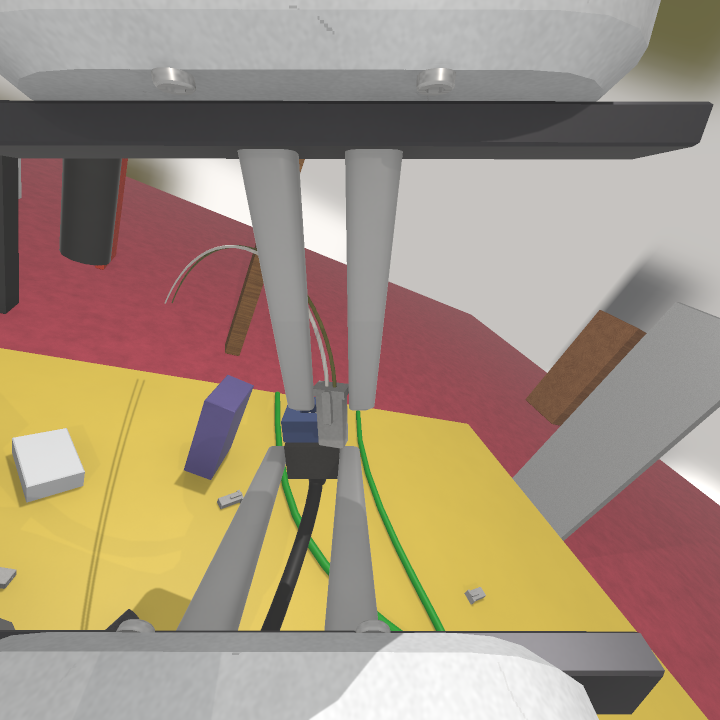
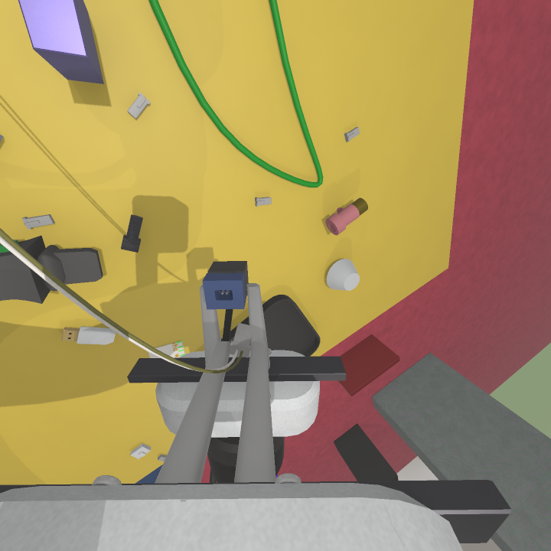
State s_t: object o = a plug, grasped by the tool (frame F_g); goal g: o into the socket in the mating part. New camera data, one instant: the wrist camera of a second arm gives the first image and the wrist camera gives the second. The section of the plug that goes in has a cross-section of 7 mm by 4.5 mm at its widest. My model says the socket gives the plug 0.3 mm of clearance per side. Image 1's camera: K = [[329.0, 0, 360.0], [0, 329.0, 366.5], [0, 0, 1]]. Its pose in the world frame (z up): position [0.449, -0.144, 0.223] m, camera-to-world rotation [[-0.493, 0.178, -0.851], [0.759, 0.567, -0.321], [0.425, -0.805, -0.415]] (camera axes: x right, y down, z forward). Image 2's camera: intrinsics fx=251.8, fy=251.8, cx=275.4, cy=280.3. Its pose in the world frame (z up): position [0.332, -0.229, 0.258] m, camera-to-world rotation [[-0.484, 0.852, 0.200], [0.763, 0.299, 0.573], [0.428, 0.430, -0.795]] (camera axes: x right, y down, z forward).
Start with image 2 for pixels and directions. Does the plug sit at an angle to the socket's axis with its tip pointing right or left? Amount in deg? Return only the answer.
2° right
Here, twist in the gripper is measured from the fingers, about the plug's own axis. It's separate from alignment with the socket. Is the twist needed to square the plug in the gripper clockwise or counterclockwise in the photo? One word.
counterclockwise
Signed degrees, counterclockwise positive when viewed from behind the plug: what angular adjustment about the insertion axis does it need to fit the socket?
+15
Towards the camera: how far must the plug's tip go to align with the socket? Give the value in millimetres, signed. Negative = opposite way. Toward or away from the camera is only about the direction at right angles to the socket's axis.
14.5
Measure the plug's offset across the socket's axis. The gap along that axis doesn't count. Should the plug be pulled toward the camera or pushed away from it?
pulled
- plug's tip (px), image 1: (333, 442)
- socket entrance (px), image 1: (312, 408)
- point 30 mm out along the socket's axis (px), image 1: (306, 316)
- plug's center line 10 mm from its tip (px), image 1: (332, 410)
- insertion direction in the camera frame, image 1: [0.00, 0.91, 0.42]
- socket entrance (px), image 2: (223, 295)
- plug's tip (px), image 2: (244, 327)
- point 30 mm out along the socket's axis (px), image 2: (207, 339)
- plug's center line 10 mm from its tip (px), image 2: (241, 340)
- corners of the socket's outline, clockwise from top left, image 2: (214, 290), (232, 290), (233, 300), (215, 300)
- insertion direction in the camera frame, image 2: [0.00, -0.44, 0.90]
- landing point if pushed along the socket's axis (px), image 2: (244, 327)
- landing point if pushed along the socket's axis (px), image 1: (333, 443)
